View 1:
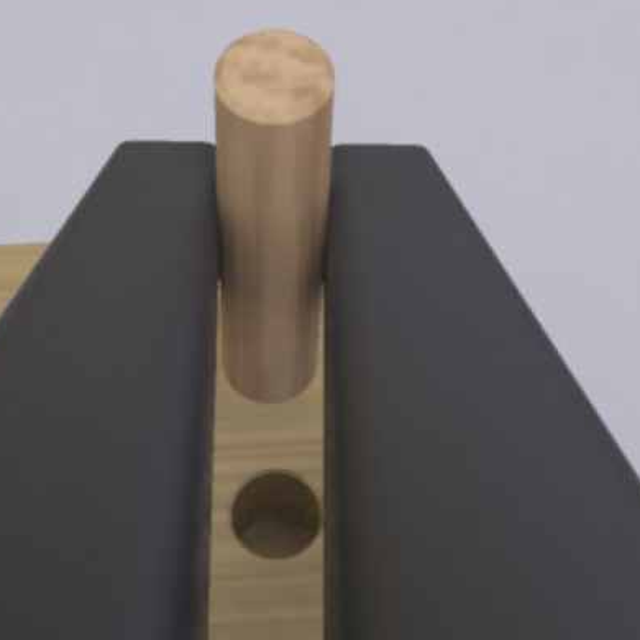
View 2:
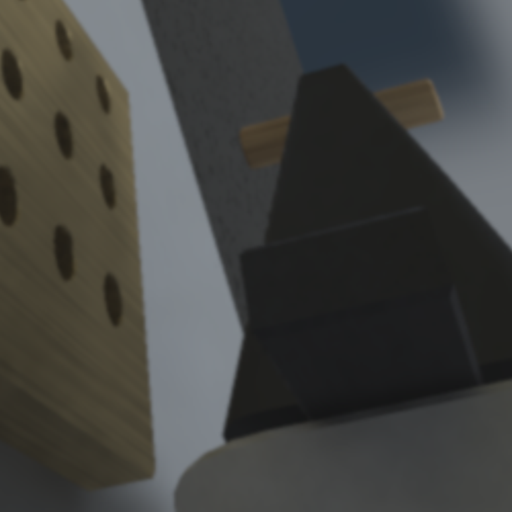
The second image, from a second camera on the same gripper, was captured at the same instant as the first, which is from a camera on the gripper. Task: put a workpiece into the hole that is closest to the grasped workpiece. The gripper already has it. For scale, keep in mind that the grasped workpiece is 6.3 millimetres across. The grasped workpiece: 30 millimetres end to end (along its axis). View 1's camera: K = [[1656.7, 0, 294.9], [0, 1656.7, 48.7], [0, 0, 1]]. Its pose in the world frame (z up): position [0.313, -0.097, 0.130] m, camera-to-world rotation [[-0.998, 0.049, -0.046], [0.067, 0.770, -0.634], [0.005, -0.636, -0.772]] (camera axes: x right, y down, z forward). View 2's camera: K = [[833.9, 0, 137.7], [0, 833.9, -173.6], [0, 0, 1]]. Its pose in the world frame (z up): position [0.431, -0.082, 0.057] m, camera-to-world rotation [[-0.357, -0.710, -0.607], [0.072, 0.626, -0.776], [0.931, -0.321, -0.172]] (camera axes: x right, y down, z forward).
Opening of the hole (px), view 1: [275, 513]
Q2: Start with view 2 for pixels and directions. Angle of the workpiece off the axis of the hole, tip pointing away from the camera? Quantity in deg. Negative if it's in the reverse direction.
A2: -1
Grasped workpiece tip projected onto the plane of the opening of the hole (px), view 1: [272, 513]
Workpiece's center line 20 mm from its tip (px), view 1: [272, 186]
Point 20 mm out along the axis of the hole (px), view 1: [274, 387]
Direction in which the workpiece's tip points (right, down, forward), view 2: [-0.94, 0.31, 0.16]
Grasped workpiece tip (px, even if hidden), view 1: [269, 363]
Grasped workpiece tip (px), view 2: [245, 149]
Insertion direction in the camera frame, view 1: [0.00, 0.64, 0.77]
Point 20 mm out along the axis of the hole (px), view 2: [225, 155]
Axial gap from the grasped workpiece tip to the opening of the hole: 23.3 mm
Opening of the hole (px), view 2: [108, 186]
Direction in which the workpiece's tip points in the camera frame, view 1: [-0.02, 0.64, 0.77]
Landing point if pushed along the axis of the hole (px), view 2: [107, 185]
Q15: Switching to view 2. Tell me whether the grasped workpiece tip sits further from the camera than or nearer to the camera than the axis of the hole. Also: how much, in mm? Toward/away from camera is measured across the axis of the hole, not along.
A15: 0.2 mm nearer
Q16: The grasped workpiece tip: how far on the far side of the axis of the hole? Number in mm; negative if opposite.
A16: -0.2
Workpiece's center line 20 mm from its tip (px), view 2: [370, 116]
